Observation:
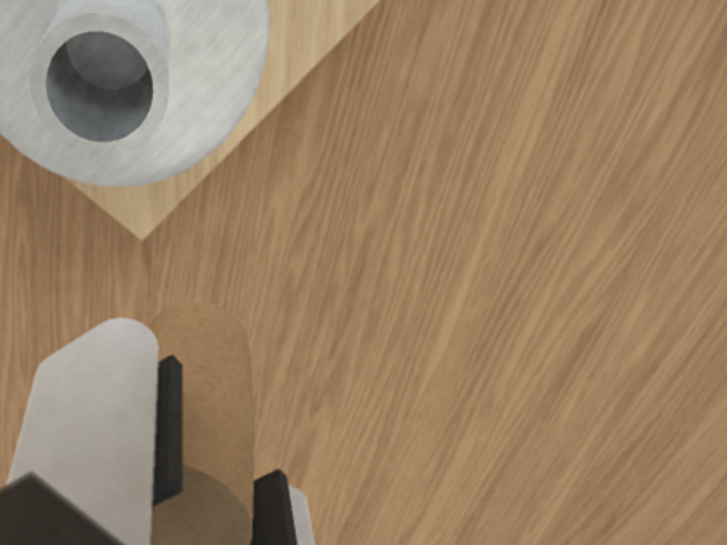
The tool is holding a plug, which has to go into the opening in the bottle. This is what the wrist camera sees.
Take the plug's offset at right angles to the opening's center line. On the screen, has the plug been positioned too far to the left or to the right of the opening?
It has been positioned too far to the right.

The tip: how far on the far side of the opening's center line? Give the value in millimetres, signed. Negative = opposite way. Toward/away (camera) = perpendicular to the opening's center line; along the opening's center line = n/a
+22

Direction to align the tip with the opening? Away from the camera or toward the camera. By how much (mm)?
22 mm toward

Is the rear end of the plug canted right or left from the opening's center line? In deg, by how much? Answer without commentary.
9° left

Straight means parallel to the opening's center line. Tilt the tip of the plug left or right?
Left
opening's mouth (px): [99, 89]
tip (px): [197, 345]
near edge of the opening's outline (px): [99, 31]
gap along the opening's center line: 49 mm
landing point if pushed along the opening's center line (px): [186, 205]
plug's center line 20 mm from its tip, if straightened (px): [204, 438]
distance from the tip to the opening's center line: 28 mm
